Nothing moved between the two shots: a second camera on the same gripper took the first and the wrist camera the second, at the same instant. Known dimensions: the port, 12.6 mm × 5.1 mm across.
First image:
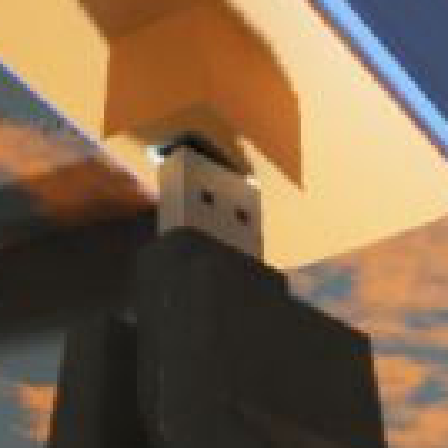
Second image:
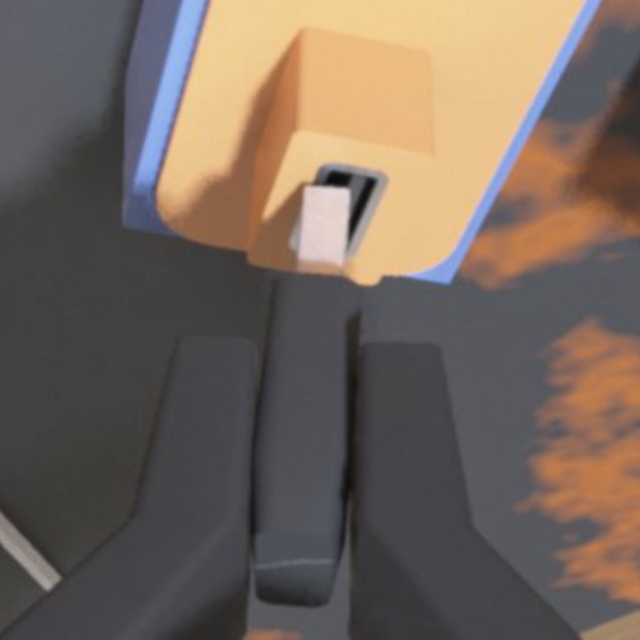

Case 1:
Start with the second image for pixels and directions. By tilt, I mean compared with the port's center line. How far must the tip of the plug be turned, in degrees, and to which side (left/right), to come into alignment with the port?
2.8 degrees, left
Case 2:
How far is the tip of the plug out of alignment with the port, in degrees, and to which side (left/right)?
2.8 degrees, right
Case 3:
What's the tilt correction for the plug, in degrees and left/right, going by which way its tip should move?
2.8° left
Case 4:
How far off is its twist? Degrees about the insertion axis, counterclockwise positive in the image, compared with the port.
+13.0
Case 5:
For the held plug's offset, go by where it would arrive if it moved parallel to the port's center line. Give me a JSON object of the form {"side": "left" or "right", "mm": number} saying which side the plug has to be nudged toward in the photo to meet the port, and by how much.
{"side": "right", "mm": 1.2}
